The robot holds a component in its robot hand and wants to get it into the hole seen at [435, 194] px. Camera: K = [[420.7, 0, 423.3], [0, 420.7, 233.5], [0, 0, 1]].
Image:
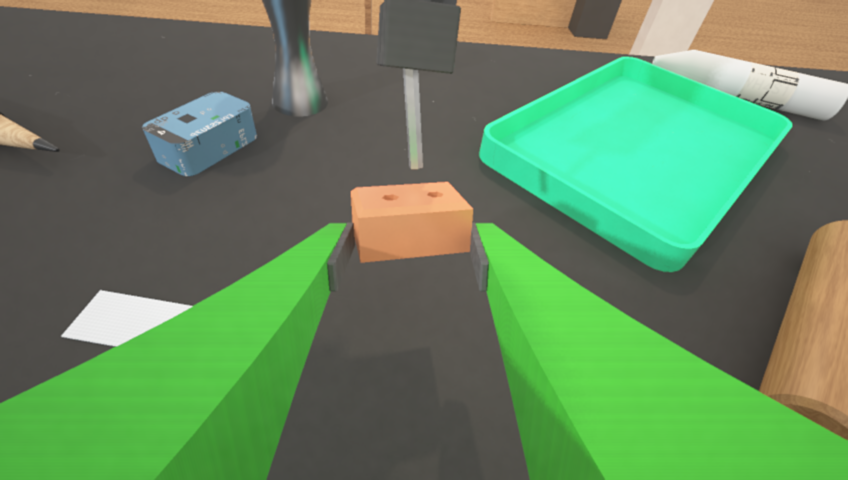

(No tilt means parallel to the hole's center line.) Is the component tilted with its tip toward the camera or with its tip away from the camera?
It's tilted 3.3° with its tip toward the camera.
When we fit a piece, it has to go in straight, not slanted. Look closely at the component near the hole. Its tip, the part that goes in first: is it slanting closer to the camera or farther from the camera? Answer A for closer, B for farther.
A
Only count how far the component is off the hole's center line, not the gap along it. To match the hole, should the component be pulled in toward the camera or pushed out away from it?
Pulled in
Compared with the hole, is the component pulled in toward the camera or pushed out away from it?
Pushed out
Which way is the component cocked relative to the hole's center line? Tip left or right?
Right
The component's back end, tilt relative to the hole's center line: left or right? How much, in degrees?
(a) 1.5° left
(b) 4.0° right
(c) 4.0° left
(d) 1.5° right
c
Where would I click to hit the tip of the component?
(416, 168)
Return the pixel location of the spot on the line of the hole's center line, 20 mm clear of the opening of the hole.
(437, 129)
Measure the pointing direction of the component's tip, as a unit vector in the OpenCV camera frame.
[0.05, 0.93, 0.38]
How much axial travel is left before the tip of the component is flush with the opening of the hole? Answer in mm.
3.5 mm
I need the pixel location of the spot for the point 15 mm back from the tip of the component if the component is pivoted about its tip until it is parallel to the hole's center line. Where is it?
(416, 123)
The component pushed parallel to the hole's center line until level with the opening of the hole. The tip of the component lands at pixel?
(416, 178)
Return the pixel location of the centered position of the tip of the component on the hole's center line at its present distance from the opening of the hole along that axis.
(435, 183)
